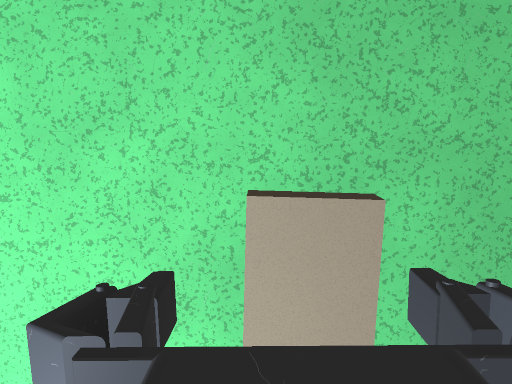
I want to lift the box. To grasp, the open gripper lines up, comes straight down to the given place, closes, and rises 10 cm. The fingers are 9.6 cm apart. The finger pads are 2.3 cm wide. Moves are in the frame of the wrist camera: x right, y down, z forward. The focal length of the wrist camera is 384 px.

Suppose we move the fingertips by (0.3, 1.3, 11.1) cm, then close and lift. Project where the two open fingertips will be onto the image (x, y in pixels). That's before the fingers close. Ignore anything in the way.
(212, 271) and (349, 270)

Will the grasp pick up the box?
No

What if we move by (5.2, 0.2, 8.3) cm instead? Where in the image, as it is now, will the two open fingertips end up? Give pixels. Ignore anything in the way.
(285, 264) and (439, 262)

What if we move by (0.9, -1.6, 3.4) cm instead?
(208, 247) and (400, 245)

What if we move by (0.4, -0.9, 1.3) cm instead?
(190, 268) and (405, 266)

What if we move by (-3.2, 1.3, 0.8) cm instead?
(106, 320) and (326, 318)
